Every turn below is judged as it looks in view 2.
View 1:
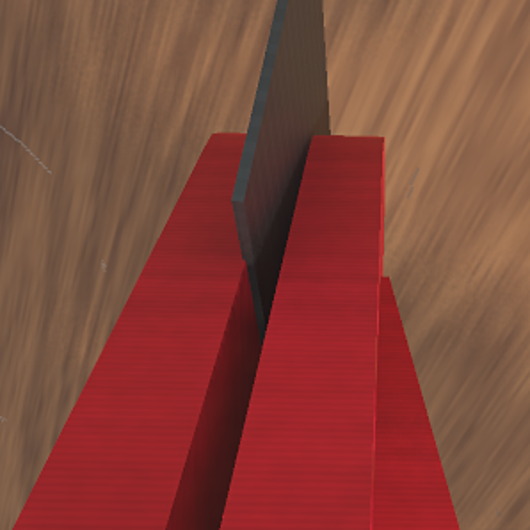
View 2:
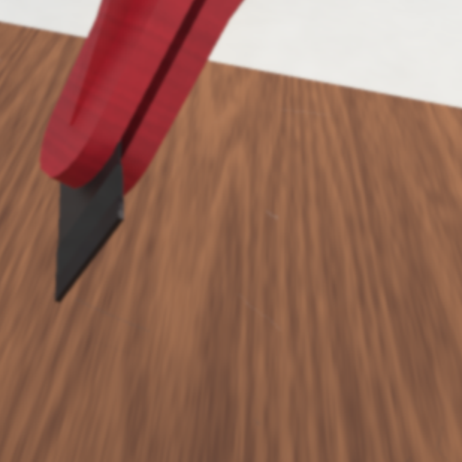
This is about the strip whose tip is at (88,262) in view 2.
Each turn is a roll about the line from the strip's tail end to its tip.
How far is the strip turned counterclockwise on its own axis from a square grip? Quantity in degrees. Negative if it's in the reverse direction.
5
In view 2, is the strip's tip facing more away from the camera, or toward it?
Toward
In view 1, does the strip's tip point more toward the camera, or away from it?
Away
